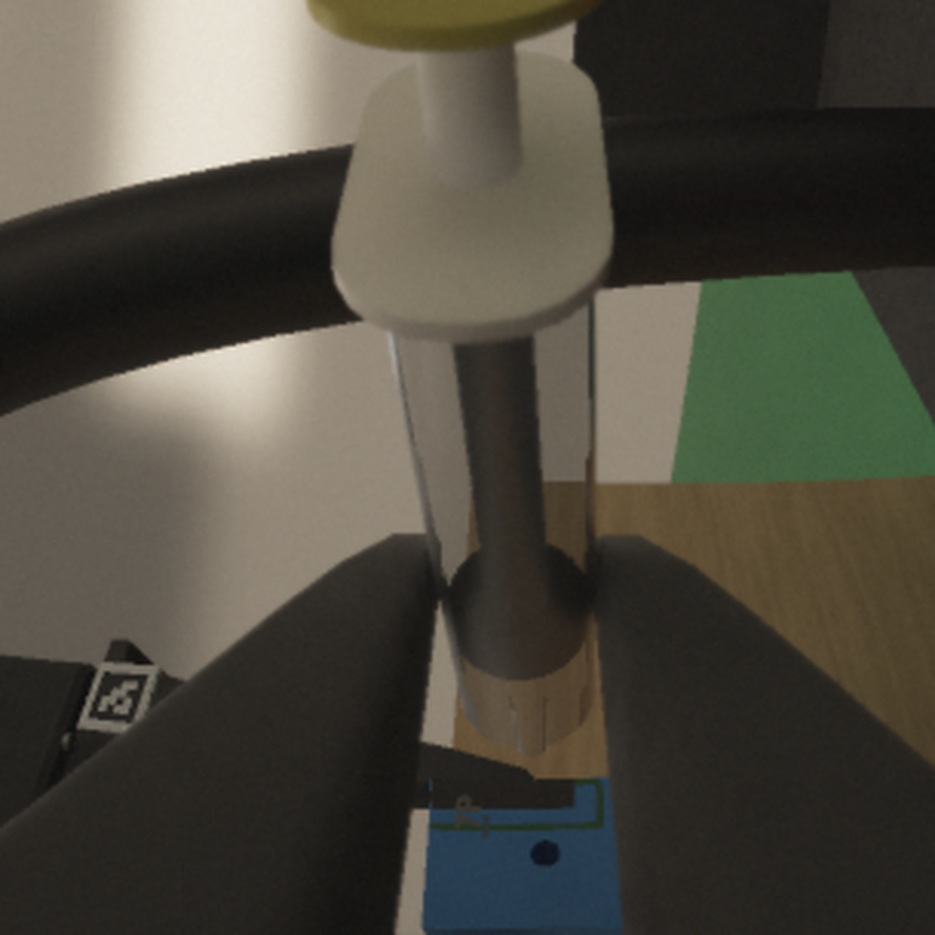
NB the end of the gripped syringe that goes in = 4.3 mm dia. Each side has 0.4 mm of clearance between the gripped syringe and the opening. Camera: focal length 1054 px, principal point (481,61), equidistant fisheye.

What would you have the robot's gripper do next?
Shift the gripped syringe 0.16 cm to the far side. Then push it straight in.
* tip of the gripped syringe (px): (532,745)
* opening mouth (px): (545,853)
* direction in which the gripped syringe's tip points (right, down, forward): [0.07, 0.87, 0.48]
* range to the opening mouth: 19.5 cm
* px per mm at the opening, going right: 5.9
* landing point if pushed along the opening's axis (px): (544,861)
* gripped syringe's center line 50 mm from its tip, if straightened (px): (511,535)
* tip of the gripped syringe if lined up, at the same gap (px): (534,735)
